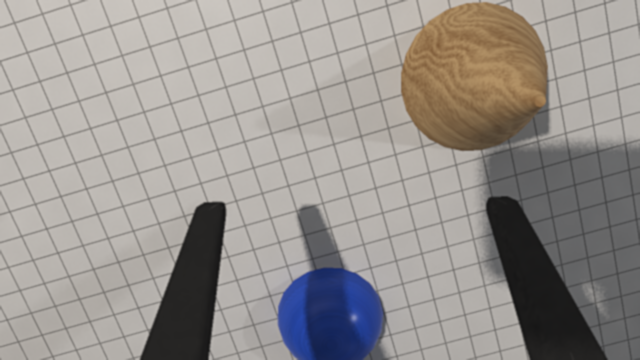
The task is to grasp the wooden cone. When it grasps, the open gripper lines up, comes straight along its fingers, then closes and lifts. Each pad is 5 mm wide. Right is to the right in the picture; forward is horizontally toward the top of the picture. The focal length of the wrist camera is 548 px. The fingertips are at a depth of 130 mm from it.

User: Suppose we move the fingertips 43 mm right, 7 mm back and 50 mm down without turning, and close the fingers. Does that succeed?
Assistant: No.

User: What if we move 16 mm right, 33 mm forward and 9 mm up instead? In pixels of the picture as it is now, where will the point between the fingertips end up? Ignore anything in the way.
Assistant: (440, 66)

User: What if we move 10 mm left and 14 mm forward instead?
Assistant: (314, 145)

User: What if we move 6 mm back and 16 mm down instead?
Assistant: (352, 209)

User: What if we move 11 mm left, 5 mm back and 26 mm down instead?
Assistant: (309, 191)

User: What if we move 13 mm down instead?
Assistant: (352, 189)
